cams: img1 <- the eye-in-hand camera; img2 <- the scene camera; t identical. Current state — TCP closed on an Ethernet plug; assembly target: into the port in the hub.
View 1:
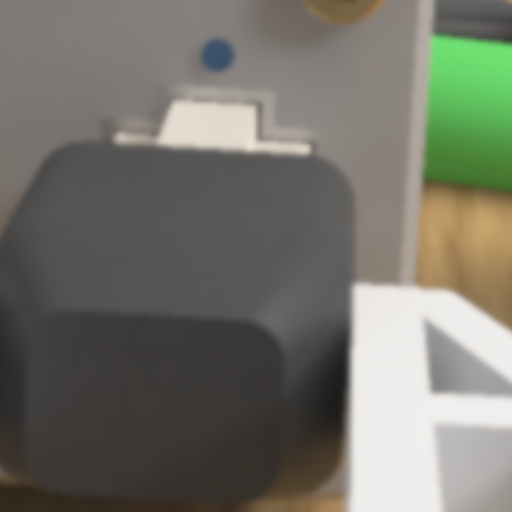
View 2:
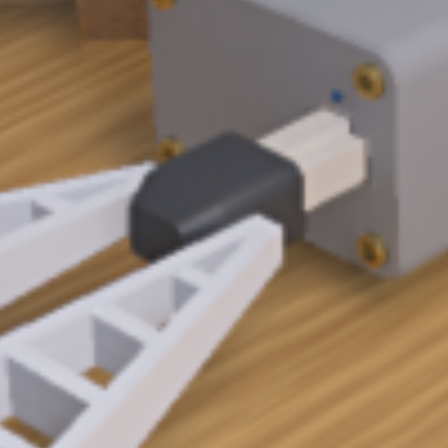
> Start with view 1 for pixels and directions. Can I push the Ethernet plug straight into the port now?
Yes. It's lined up and straight, so push it straight in.
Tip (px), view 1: [211, 190]
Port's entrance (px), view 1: [211, 192]
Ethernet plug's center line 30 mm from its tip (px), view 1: [167, 356]
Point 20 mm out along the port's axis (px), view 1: [185, 295]
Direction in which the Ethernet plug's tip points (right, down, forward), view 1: [0.01, -0.26, 0.97]
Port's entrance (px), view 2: [339, 146]
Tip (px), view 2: [338, 146]
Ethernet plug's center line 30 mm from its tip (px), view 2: [190, 222]
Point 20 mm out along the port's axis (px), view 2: [242, 197]
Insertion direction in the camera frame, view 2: [0.71, -0.34, 0.61]
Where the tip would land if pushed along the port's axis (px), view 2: [339, 145]
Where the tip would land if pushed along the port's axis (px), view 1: [211, 189]
